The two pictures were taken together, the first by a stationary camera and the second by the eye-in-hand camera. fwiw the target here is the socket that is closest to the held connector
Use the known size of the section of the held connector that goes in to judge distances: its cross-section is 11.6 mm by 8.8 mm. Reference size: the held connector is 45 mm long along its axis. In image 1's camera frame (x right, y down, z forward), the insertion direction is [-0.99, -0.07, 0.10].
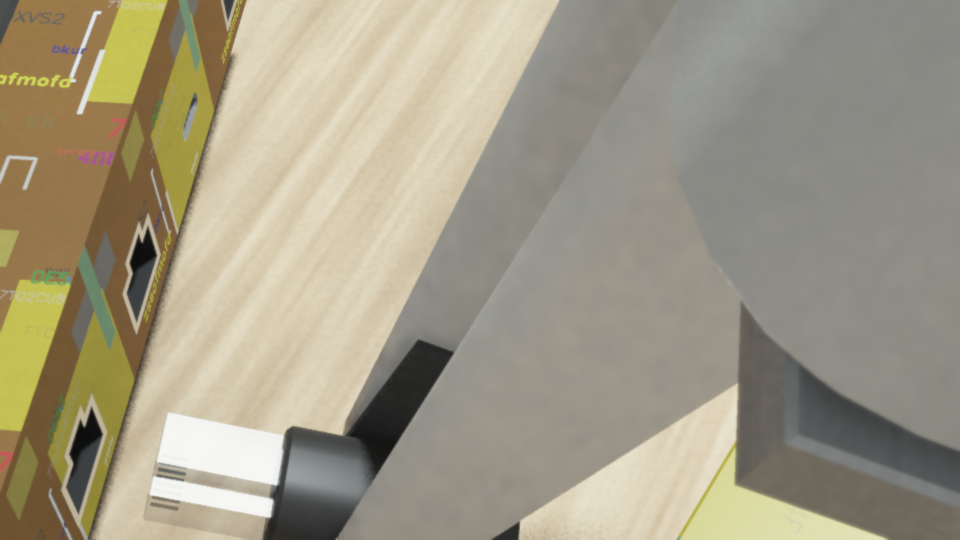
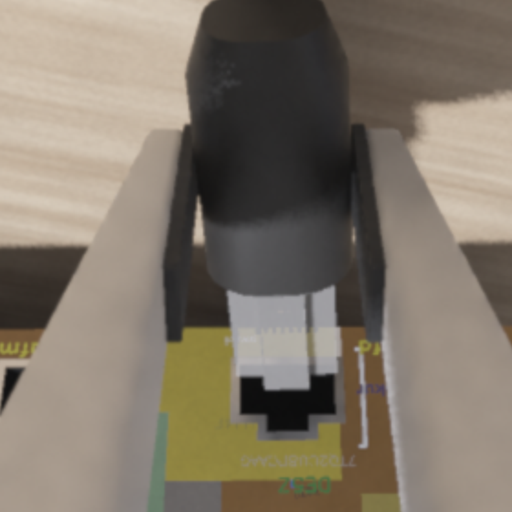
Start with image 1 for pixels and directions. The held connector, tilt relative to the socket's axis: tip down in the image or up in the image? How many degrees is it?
up, 6.3°

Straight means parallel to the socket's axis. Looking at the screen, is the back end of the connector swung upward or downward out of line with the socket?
downward

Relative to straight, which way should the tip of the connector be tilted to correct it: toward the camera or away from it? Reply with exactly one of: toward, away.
away

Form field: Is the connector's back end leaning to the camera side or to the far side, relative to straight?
The back end leans 16.1° to the far side.

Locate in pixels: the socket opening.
[84, 460]

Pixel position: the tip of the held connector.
[154, 465]

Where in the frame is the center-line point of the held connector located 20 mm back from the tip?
[313, 496]

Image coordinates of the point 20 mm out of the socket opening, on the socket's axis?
[243, 473]

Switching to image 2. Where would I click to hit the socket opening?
[287, 389]

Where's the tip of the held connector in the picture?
[287, 355]

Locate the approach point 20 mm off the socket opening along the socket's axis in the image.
[286, 307]

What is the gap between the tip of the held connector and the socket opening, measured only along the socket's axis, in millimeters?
9 mm

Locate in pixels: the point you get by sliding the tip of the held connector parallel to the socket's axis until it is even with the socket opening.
[287, 390]

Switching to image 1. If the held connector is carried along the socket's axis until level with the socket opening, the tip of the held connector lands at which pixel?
[84, 460]
